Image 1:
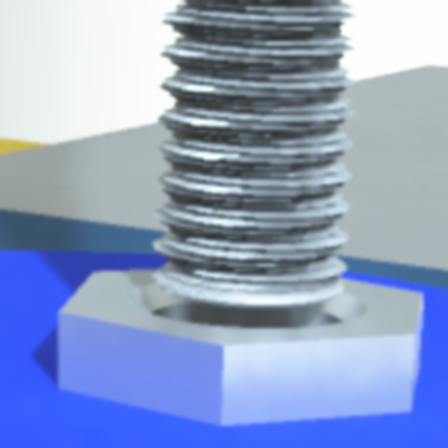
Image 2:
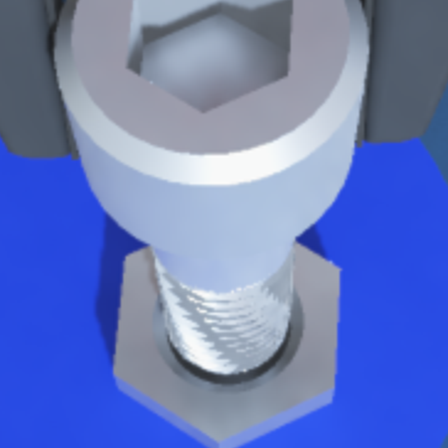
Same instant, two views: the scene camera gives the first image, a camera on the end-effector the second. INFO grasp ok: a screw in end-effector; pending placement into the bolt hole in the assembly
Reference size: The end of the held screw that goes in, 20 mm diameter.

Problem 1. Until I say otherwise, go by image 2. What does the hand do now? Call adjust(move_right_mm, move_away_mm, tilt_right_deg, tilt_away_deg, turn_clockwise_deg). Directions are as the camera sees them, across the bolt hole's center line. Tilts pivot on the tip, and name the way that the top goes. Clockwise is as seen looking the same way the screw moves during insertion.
adjust(-0.1, 0.0, 0, 0, 0)
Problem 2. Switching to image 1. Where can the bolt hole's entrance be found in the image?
[247, 302]
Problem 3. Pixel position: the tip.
[248, 288]
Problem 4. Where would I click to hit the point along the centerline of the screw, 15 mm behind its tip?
[254, 140]
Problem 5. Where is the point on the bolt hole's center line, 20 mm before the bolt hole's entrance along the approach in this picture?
[255, 104]
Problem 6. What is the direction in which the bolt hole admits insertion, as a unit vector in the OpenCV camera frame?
[-0.05, 0.94, 0.32]
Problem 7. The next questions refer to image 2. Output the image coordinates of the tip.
[228, 317]
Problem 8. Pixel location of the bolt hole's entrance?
[228, 320]
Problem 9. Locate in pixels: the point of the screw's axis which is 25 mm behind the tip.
[224, 252]
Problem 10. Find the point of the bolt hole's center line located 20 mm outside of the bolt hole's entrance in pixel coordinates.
[224, 270]
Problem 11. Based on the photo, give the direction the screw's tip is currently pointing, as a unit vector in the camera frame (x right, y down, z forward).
[0.02, 0.29, 0.96]
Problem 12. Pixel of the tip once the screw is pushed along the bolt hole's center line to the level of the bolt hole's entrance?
[228, 320]
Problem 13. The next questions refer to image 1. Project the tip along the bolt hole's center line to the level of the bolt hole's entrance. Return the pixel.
[248, 302]
